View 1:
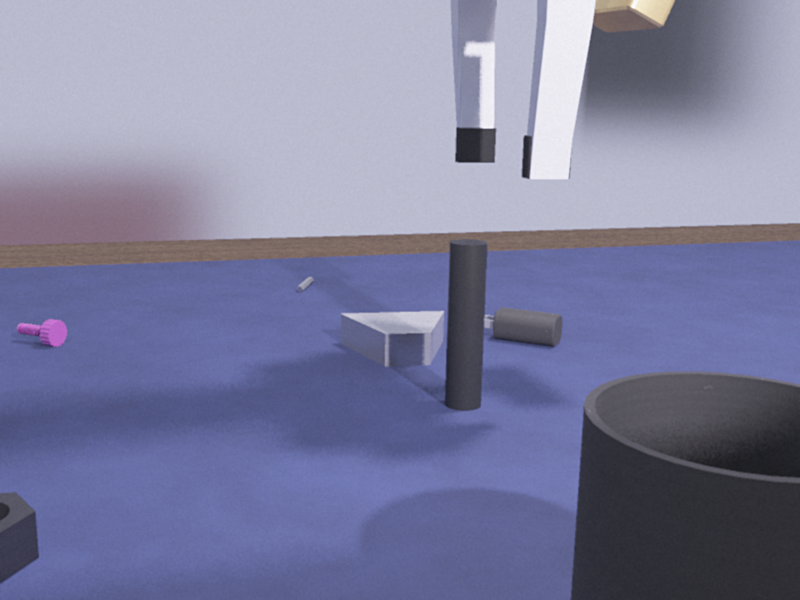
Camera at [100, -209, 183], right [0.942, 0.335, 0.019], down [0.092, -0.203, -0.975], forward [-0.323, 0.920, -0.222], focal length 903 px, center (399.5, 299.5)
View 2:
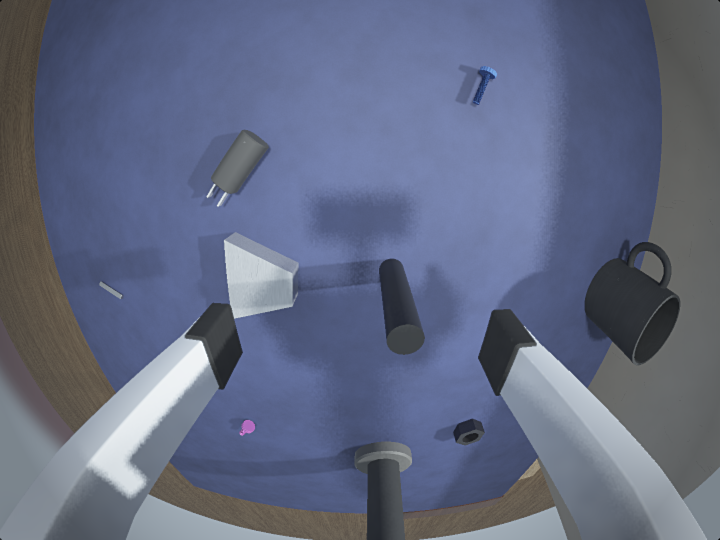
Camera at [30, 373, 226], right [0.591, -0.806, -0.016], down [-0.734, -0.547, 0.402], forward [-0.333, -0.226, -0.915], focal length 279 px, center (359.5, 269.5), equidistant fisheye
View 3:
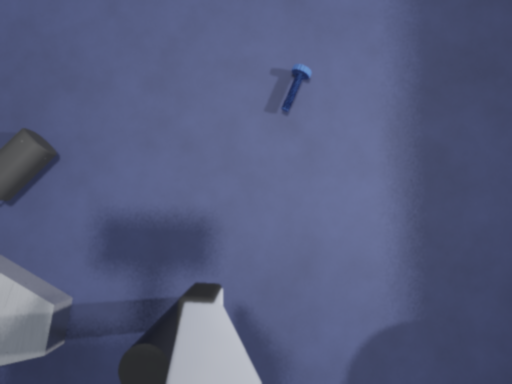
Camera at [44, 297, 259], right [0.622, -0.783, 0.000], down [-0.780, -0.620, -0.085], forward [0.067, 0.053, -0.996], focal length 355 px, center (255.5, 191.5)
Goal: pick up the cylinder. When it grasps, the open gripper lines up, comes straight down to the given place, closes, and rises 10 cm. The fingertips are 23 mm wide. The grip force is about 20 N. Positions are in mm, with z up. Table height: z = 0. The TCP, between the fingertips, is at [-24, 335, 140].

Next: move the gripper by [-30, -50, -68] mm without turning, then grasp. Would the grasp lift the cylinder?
No

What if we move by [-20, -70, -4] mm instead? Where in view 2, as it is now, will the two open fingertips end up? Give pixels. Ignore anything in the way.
[348, 416] and [523, 403]

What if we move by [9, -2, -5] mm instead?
[253, 312] and [496, 316]

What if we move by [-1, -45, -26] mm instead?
[331, 346] and [512, 342]

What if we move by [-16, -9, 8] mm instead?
[236, 374] and [474, 380]
